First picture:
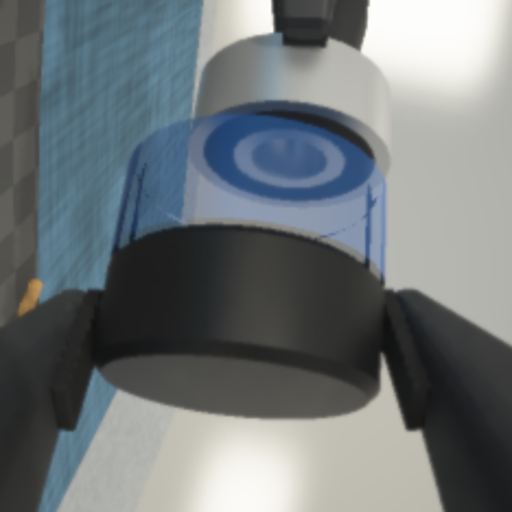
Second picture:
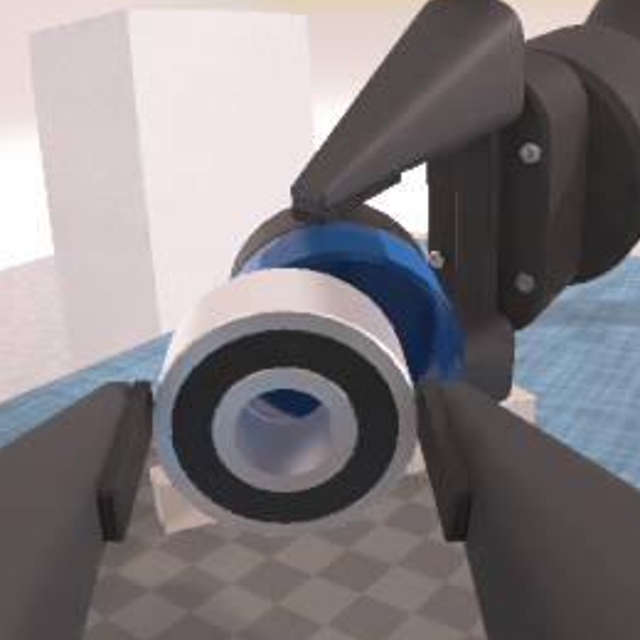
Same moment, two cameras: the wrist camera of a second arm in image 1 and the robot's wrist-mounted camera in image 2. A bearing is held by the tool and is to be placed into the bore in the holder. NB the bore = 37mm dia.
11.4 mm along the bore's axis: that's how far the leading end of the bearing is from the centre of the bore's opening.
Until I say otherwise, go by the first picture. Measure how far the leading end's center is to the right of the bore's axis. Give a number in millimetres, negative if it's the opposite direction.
5.0

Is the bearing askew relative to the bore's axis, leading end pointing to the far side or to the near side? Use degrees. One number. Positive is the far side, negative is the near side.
0

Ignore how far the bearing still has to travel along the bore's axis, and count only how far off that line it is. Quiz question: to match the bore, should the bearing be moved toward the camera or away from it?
Toward it

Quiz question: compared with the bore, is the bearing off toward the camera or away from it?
Away from it

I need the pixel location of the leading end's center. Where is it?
(288, 160)

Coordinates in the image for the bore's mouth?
(256, 188)

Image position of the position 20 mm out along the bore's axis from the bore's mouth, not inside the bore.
(267, 90)

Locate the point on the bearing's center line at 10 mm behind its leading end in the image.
(292, 115)

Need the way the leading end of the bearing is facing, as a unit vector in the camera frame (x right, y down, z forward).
[-0.11, 0.92, -0.38]

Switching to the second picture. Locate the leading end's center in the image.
(284, 381)

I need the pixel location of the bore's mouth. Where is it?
(340, 370)

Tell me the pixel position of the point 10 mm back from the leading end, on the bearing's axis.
(284, 415)

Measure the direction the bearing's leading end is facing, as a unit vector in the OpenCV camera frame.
[0.01, -0.40, 0.92]

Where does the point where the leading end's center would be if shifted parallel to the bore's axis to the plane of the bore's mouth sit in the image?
(284, 348)

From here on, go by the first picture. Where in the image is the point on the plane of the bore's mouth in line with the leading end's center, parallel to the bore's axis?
(283, 216)

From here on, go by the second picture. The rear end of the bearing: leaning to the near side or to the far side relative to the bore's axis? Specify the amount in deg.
0°
